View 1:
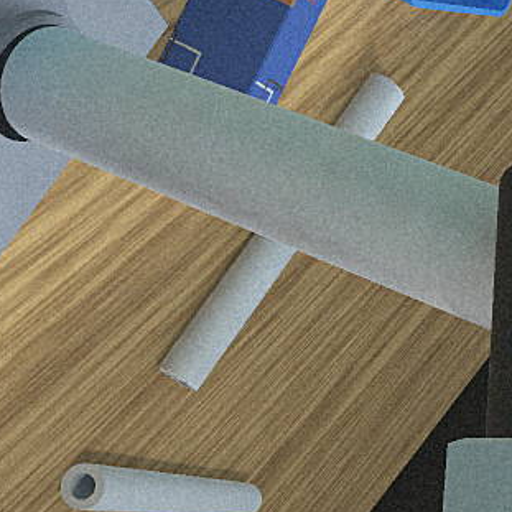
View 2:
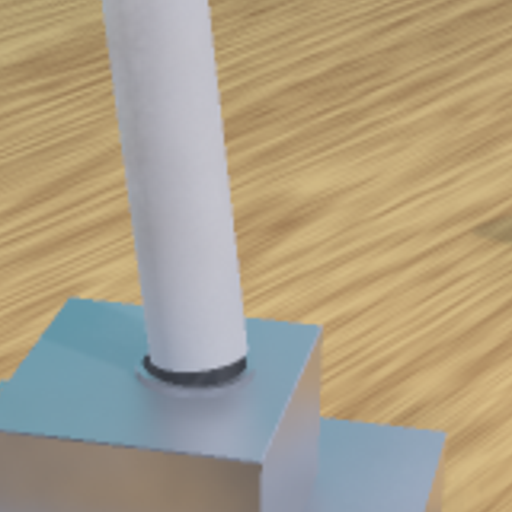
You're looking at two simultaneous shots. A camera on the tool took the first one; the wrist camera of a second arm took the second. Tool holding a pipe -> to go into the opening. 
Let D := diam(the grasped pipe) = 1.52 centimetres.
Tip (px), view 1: (50, 85)
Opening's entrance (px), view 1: (37, 84)
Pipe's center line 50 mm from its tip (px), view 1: (370, 209)
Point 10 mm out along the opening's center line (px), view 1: (98, 116)
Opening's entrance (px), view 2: (194, 362)
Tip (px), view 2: (199, 353)
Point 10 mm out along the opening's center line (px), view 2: (195, 304)
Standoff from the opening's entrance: 1.3 mm
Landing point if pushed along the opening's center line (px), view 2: (198, 360)
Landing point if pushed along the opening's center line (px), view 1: (42, 81)
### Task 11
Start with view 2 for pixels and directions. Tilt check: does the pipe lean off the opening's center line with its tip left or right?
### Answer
Right
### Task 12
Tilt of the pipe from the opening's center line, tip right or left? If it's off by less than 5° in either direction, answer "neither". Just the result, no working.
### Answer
Right
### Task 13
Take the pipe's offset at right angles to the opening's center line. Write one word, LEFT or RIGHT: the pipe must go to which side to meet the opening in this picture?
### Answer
LEFT
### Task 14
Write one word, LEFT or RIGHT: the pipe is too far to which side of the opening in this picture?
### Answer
RIGHT
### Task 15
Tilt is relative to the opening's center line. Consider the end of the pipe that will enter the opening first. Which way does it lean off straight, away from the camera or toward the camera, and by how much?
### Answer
Toward the camera, 6°
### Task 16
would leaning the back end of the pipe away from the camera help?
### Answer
no
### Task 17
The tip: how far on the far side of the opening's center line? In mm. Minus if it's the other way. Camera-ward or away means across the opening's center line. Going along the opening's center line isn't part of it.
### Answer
+0.6
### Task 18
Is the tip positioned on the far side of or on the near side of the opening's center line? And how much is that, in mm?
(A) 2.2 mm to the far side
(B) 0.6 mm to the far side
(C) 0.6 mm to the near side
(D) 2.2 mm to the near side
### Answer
B
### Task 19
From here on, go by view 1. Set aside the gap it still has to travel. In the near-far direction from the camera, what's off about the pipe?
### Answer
It's too far from the camera.
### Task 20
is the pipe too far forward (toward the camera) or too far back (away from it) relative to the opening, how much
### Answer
too far back, 0.6 mm
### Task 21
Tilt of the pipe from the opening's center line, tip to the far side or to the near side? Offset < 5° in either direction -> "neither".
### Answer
Far side
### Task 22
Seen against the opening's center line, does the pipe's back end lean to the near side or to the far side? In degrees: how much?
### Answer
Near side, 7°
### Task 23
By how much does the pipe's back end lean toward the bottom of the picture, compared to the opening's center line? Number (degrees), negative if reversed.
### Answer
-5
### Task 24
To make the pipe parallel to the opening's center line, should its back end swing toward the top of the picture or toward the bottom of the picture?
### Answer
Down
